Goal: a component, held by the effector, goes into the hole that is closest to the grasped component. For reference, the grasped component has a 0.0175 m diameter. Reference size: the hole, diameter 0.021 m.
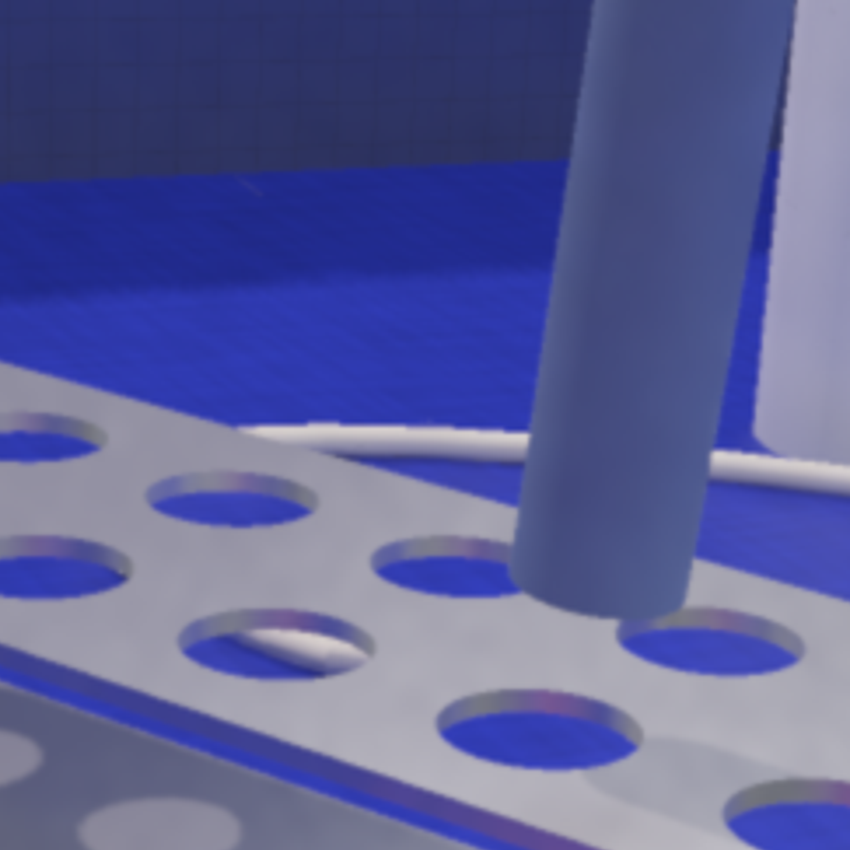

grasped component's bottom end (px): (597, 583)
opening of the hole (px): (539, 728)
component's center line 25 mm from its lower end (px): (638, 337)
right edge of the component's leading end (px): (686, 597)
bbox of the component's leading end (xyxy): [508, 548, 685, 620]
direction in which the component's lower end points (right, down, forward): [-0.15, 0.89, 0.44]
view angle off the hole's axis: 67°
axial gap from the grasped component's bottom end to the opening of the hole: 16.8 mm
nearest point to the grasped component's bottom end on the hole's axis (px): (551, 570)
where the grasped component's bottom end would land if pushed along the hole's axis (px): (585, 742)

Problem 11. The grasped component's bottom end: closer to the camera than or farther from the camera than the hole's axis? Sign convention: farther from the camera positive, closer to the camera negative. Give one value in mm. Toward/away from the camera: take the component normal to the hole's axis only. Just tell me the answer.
-2.6

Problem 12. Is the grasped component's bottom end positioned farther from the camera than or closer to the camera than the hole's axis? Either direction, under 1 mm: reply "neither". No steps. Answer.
closer

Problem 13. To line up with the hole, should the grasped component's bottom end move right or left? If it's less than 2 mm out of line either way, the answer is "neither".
left

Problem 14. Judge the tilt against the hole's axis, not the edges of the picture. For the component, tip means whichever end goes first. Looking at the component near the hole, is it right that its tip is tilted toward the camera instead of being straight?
No
